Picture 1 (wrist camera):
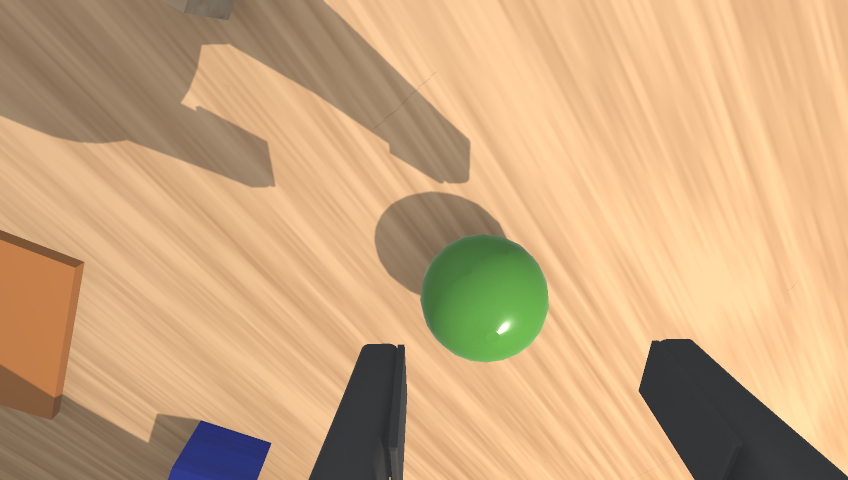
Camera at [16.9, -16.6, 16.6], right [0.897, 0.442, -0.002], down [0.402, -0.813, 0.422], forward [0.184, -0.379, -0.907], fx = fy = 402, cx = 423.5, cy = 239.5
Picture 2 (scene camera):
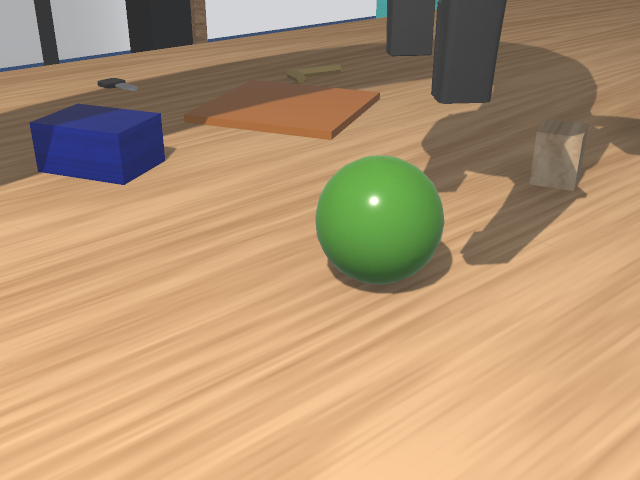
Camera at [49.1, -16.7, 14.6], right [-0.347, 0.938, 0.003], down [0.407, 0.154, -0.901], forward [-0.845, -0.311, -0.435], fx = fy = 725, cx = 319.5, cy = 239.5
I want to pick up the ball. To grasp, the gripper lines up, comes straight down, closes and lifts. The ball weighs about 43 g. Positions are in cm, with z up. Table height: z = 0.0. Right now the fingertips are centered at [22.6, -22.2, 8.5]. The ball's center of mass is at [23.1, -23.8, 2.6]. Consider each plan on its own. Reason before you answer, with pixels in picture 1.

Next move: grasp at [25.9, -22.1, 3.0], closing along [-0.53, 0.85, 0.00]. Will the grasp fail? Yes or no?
Open fingertips: [567, 225] and [561, 356]
Their height above the table: 3.0 cm
Way in: clear.
The fingers overlap it by 0.7 cm from their tips.
They only catch its edge, so the first finger pushes it aside.
Answer: Yes

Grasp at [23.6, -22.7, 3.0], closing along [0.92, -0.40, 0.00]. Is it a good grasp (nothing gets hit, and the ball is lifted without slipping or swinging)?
Open fingertips: [460, 232] and [552, 335]
Their height above the table: 3.0 cm
Way in: clear.
The fingers overlap it by 2.1 cm from their tips.
Width at the pads: 4.9 cm
Once gripped, the pads press on it about 15° from head-on.
Weight: about 43 g
Center of mass: [483, 296], 1.2 cm horizontally from the middle of where it's gripped
The pads can hold that.
Answer: Yes

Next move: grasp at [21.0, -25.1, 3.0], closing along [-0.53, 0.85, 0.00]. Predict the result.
Open fingertips: [412, 238] and [428, 366]
Their height above the table: 3.0 cm
Way in: clear.
The fingers overlap it by 1.5 cm from their tips.
They meet a corner or a slope.
That's too steep for friction to hold.
Answer: It slips out as the fingers close.

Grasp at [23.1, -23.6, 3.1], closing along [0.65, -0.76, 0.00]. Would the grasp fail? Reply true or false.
Open fingertips: [469, 232] and [497, 359]
Their height above the table: 3.1 cm
Way in: clear.
The fingers overlap it by 2.1 cm from their tips.
Width at the pads: 5.0 cm
Once gripped, the pads press on it about 10° from head-on.
Weight: about 43 g
Center of mass: [483, 296], 0.0 cm horizontally from the middle of where it's gripped
The pads can hold that.
Answer: false

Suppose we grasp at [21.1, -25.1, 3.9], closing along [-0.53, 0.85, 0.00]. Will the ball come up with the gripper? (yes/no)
Open fingertips: [417, 251] and [433, 383]
Their height above the table: 3.9 cm
Way in: clear.
The fingers overlap it by 0.7 cm from their tips.
They meet a corner or a slope.
That's too steep for friction to hold.
Answer: no

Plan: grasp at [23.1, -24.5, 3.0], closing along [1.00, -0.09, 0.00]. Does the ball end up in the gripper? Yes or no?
Open fingertips: [410, 281] and [534, 347]
Their height above the table: 3.0 cm
Way in: clear.
The fingers overlap it by 2.2 cm from their tips.
Width at the pads: 5.0 cm
Once gripped, the pads press on it about 10° from head-on.
Weight: about 43 g
Center of mass: [483, 296], 0.8 cm horizontally from the middle of where it's gripped
The pads can hold that.
Answer: Yes

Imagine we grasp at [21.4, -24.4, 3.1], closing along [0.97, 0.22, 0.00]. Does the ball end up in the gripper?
Open fingertips: [362, 284] and [513, 315]
Their height above the table: 3.1 cm
Way in: a finger hits the ball at [525, 337].
Answer: No

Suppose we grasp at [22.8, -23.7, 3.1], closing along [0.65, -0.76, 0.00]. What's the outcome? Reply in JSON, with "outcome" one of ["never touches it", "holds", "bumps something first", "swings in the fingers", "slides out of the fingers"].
Open fingertips: [463, 230] and [492, 358]
Their height above the table: 3.1 cm
Way in: clear.
The fingers overlap it by 2.1 cm from their tips.
Width at the pads: 4.9 cm
Once gripped, the pads press on it about 10° from head-on.
Weight: about 43 g
Center of mass: [483, 296], 0.2 cm horizontally from the middle of where it's gripped
The pads can hold that.
Answer: {"outcome": "holds"}
